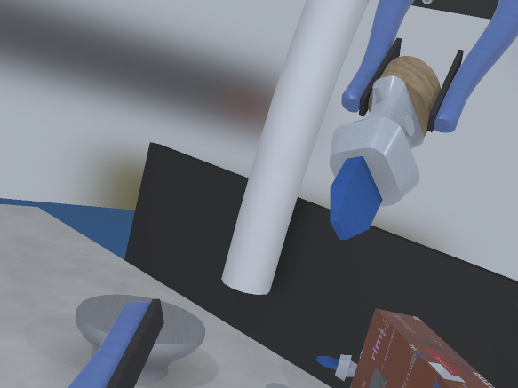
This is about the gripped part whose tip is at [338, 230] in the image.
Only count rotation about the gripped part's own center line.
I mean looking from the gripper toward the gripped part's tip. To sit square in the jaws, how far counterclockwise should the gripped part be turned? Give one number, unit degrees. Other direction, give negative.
27
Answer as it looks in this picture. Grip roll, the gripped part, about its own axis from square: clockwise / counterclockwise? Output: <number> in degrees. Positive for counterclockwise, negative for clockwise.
27
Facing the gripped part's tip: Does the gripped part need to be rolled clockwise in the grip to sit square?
Yes
